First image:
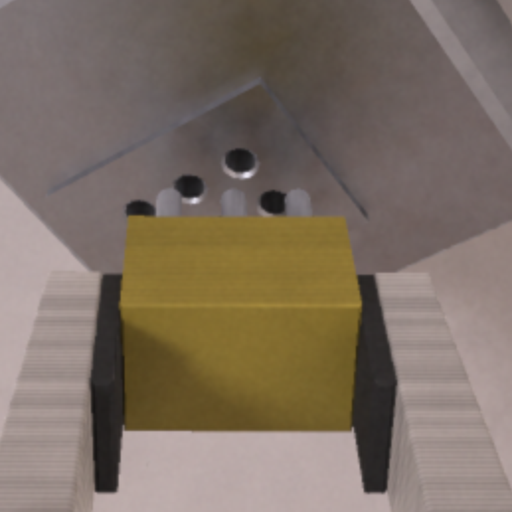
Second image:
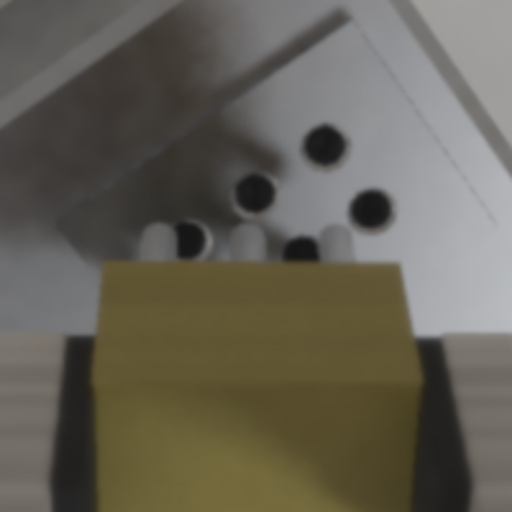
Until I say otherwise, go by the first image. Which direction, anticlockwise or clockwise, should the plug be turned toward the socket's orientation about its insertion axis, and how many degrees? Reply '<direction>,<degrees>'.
anticlockwise,35.0
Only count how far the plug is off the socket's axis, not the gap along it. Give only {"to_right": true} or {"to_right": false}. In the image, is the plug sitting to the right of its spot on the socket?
{"to_right": true}
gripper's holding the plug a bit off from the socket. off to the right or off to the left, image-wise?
to the right
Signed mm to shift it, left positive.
3.6 mm
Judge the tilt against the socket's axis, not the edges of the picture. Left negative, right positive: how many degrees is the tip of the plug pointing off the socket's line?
-3.7°
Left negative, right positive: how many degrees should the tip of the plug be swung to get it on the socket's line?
3.7°
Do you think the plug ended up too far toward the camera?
Yes
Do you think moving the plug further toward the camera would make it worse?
Yes
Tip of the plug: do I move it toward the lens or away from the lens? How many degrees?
Toward the lens, 8.8°
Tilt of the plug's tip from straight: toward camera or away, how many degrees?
Away, 8.8°
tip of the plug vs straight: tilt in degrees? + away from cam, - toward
+8.8°
